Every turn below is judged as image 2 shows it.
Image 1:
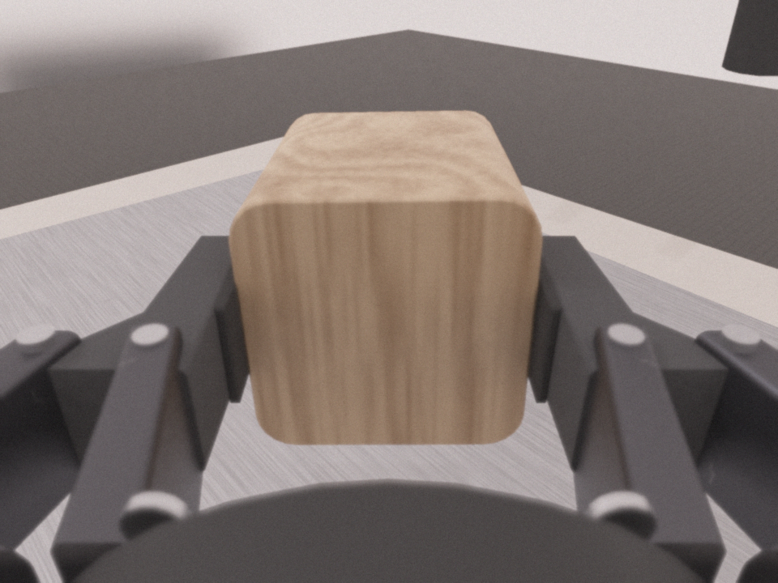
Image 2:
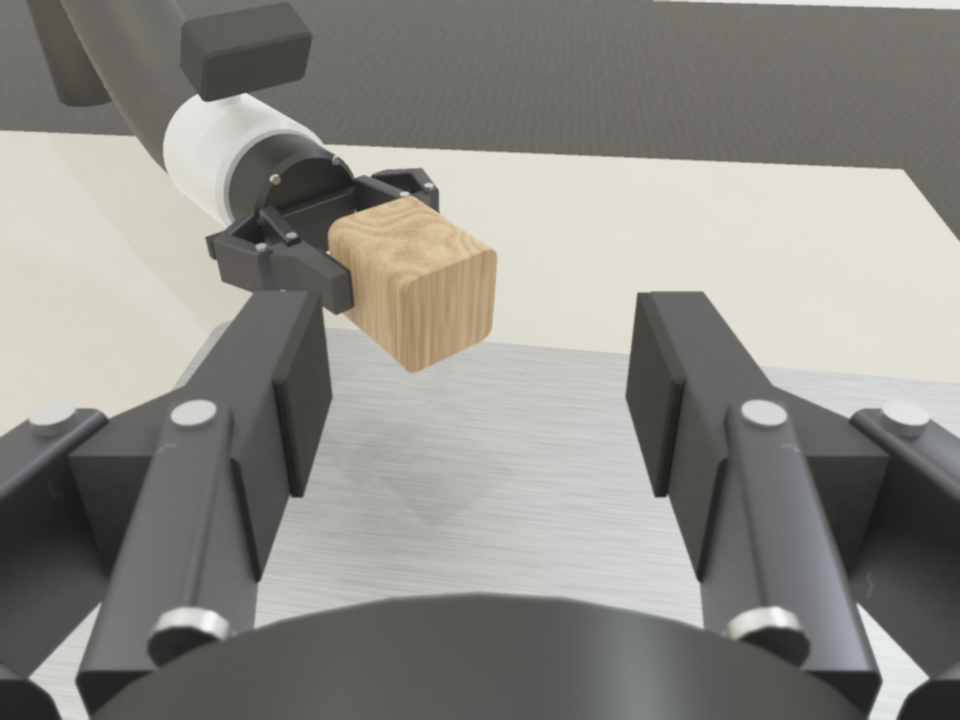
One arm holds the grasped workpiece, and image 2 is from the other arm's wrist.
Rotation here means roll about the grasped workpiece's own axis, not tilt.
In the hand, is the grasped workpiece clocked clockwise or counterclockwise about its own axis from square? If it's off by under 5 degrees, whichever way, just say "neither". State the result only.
neither

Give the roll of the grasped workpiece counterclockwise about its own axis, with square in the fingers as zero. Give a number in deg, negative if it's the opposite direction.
-1.2
